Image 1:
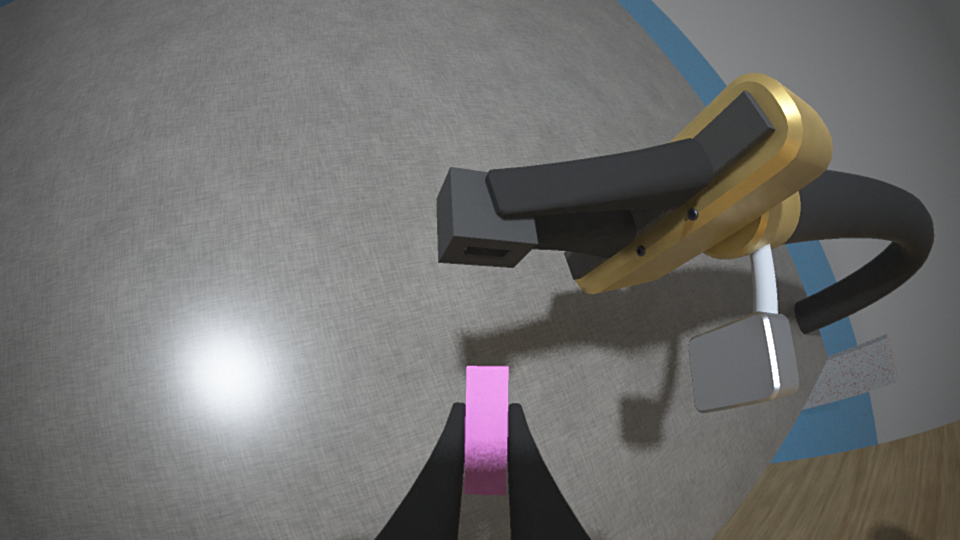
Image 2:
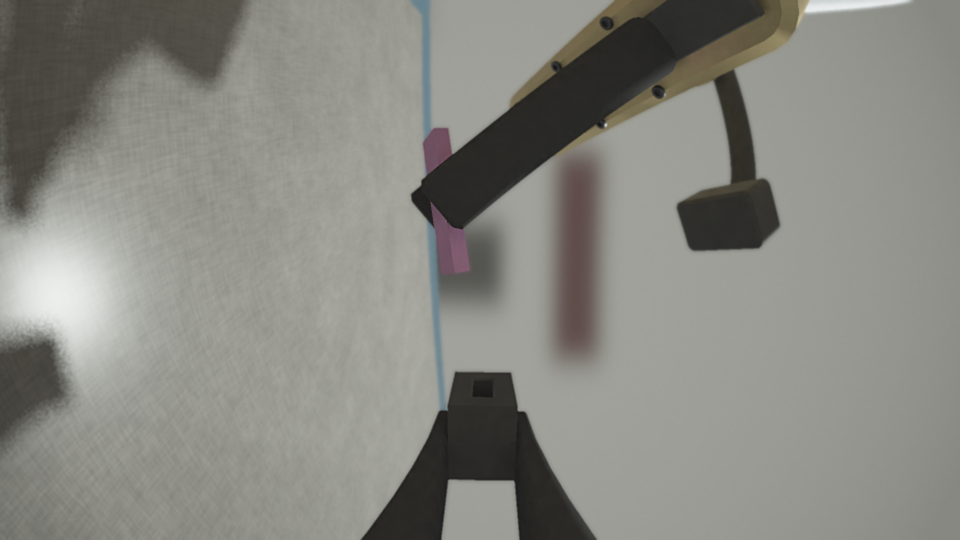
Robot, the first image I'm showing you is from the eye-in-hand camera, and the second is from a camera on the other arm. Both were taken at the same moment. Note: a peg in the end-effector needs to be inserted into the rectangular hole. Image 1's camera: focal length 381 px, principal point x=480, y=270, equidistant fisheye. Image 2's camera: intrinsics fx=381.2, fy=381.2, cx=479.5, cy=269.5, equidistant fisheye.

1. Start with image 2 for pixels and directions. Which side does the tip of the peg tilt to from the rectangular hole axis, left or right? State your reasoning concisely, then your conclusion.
Tip at x=455, y=272
30 mm back along its center line: x=438, y=164
If it were straight, that would be at x=456, y=161
The difference has a component of 17.9 px left
At about 3.67 px/mm, that's 17.9 / 3.67 = 4.9 mm
Its back end leans asin(4.9 / 30) = 9° that way, so its tip points right
=> Right
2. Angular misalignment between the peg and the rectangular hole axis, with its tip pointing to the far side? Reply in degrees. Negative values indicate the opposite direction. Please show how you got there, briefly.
If it were straight, the peg would be seen about 85° from end-on
It's seen about 88° from end-on
Its back end leans 88 - 85 = 3° to the far side, so its tip points to the near side
=> -3
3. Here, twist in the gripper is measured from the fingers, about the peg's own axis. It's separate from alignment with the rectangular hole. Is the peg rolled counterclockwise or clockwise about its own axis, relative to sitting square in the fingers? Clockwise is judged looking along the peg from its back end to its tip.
Counterclockwise
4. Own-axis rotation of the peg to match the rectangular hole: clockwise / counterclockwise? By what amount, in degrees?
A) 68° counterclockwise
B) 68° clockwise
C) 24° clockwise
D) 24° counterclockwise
C
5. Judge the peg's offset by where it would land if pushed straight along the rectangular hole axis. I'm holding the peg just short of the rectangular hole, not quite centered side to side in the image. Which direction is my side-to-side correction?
Rightward.
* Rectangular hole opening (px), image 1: x=486, y=253
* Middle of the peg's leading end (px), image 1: x=487, y=366
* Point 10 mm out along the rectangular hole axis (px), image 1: x=489, y=284
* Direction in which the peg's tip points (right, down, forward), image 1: [0.02, -0.97, 0.26]
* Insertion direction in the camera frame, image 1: [-0.08, -0.92, 0.39]
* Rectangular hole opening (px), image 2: x=482, y=386
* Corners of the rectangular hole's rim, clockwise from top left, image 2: x=473, y=378, x=492, y=378, x=493, y=396, x=472, y=396
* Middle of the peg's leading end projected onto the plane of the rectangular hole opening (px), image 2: x=455, y=386
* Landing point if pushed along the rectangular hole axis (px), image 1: x=479, y=264
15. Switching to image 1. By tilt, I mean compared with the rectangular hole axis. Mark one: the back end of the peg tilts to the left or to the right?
left
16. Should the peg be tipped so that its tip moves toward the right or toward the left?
Its tip should move toward the left.
